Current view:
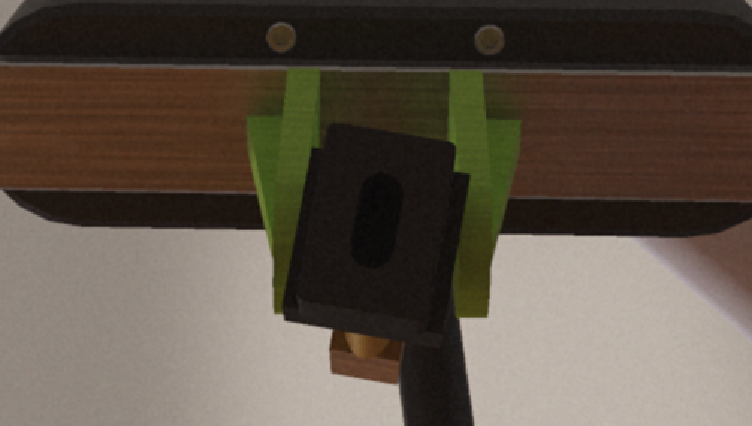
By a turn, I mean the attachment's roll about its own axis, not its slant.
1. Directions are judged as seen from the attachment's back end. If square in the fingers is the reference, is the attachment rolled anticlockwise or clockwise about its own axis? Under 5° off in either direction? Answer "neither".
Anticlockwise
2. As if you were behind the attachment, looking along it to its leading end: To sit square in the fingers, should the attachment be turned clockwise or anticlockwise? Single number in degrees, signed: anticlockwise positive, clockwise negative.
-9.0
